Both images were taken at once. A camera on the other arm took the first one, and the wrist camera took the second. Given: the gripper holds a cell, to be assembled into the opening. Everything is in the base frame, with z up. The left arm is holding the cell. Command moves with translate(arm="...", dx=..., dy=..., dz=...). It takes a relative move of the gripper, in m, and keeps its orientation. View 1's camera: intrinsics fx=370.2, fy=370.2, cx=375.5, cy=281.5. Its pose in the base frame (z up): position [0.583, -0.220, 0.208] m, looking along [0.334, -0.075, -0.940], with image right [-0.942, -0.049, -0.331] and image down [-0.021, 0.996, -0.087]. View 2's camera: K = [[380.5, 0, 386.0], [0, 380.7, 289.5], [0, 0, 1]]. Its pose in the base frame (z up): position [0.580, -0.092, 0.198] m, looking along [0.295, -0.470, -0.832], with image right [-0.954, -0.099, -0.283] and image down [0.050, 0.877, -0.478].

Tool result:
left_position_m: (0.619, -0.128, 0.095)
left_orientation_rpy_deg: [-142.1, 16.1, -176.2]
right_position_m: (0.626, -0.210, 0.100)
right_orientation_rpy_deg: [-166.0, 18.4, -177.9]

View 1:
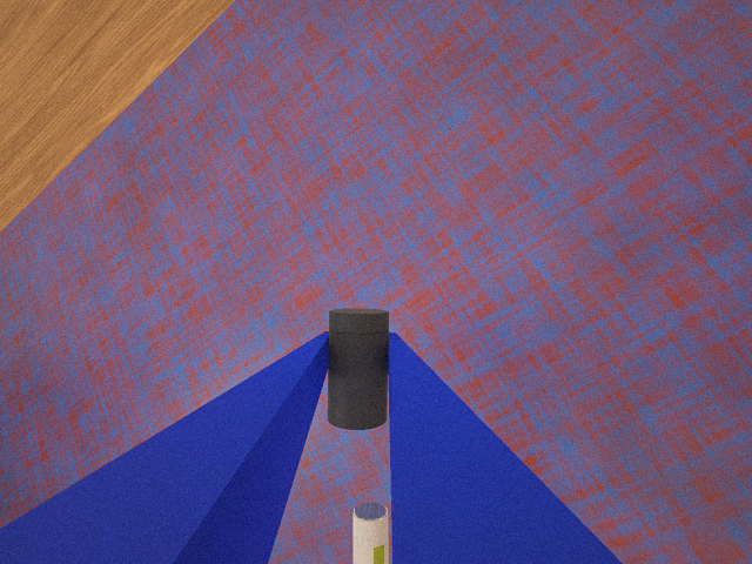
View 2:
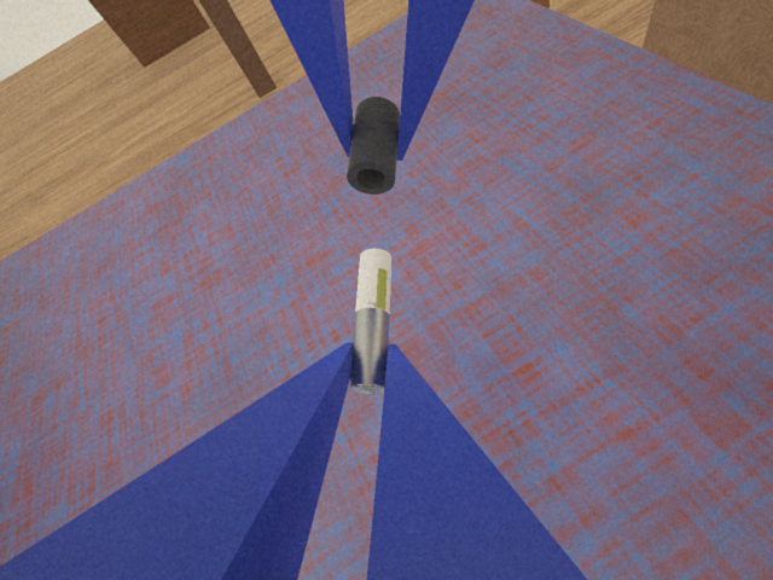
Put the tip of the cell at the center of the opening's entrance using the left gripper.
translate(arm="left", dx=0.003, dy=-0.028, dz=0.007)
